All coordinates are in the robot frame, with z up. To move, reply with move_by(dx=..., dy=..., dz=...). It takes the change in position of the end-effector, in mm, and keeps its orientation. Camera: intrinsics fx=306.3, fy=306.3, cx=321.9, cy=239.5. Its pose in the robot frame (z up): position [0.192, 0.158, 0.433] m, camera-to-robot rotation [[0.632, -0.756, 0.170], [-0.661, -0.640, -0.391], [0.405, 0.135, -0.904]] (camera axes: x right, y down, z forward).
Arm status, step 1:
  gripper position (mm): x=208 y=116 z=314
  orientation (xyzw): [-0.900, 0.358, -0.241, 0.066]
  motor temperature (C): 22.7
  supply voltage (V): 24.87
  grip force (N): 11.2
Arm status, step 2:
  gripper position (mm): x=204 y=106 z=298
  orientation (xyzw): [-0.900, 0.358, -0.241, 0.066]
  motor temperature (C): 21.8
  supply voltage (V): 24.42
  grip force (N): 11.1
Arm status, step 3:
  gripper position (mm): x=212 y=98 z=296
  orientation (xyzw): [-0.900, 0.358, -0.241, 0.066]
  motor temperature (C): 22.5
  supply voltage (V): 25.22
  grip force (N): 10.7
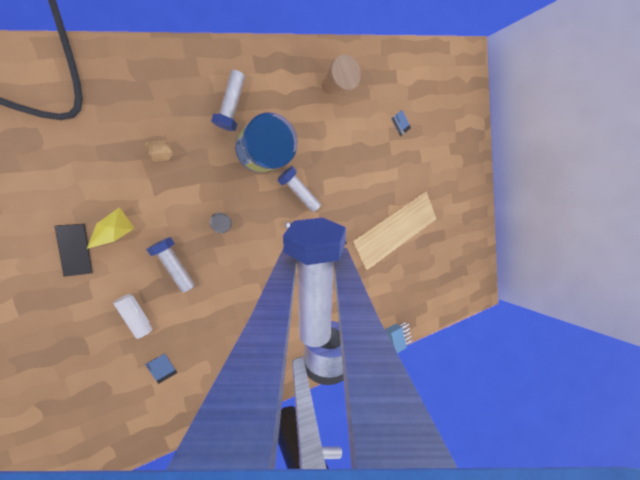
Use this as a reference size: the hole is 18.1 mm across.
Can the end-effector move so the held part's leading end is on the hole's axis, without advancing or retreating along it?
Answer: move_by(dx=12, dy=-7, dz=-8)
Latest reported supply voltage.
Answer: 25.22 V
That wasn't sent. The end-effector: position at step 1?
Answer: x=208 y=116 z=314
